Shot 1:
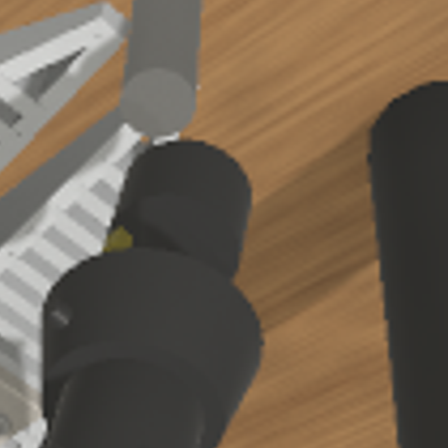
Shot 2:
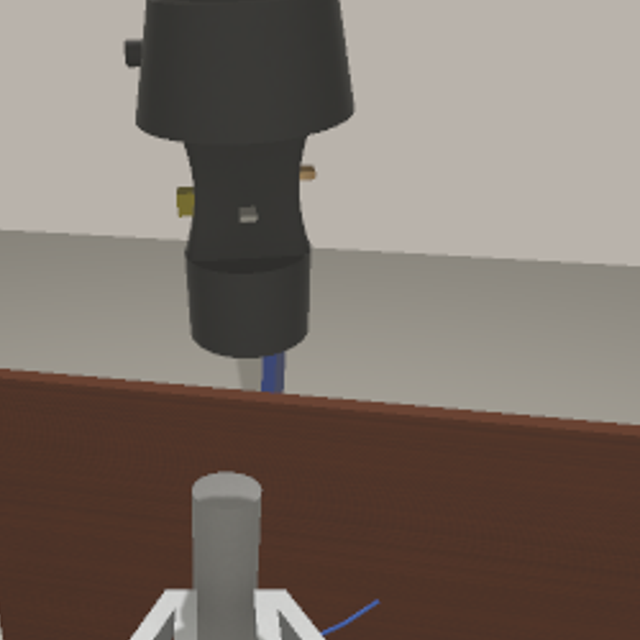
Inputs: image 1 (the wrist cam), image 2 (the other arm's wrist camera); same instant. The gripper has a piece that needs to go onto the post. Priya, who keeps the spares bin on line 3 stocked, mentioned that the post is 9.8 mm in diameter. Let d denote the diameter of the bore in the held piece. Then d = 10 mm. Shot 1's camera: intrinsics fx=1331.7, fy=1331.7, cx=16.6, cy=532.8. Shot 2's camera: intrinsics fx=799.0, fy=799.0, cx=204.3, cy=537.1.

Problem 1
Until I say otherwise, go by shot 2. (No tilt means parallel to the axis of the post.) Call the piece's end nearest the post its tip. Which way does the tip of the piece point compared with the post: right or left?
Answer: Right
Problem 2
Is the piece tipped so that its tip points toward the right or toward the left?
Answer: Its tip points toward the right.
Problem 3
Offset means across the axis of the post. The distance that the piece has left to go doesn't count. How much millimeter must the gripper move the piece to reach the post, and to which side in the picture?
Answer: 2 mm to the left
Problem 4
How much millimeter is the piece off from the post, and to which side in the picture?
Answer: 2 mm to the right
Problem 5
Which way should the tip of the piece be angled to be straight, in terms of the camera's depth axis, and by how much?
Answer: Toward the camera, 6°
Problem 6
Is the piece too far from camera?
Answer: Yes
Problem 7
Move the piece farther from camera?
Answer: No
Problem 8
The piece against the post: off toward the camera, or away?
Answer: away
